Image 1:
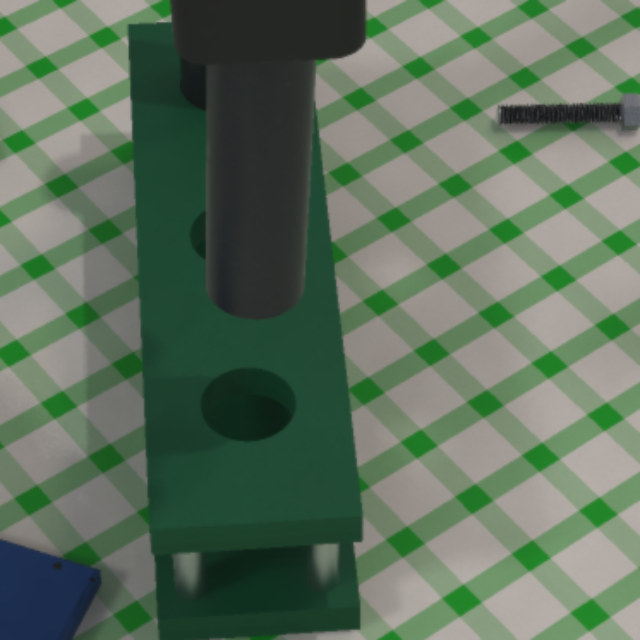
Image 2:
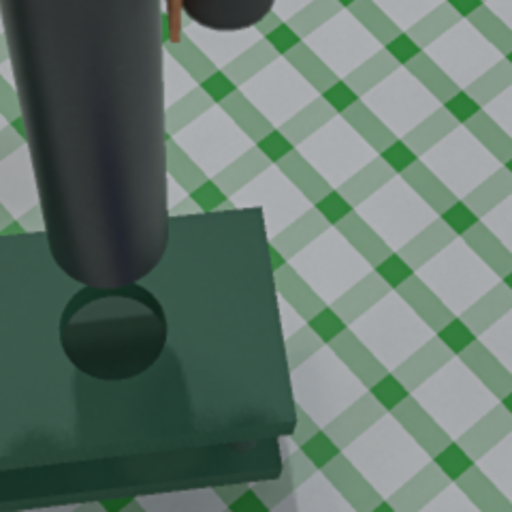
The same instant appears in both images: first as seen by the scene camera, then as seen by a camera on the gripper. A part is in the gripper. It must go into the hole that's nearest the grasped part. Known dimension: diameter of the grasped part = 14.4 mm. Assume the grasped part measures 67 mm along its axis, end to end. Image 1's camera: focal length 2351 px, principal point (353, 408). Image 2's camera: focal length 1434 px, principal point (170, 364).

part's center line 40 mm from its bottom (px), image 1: (261, 74)
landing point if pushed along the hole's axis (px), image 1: (258, 405)
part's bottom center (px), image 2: (108, 232)
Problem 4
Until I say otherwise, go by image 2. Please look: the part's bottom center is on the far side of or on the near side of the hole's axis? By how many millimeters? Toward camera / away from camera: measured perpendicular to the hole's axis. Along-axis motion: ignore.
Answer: far side, 1.5 mm
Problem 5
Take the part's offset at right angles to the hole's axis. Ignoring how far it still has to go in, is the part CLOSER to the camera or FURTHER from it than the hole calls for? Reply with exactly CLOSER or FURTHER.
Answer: FURTHER
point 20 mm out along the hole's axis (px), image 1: (245, 317)
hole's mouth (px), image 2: (113, 329)
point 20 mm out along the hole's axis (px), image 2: (108, 271)
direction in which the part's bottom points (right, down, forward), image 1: [-0.05, 0.65, 0.76]
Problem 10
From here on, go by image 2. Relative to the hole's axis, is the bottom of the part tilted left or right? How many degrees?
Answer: right, 1 degree
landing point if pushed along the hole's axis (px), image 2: (114, 318)
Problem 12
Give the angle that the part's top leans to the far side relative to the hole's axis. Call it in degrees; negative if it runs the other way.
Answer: 2
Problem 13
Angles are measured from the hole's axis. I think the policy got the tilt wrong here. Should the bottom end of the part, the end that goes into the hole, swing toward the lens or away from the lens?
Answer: away
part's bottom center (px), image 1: (254, 283)
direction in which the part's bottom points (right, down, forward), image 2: [0.01, 0.37, 0.93]
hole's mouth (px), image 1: (248, 404)
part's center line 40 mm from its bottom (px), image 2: (84, 35)
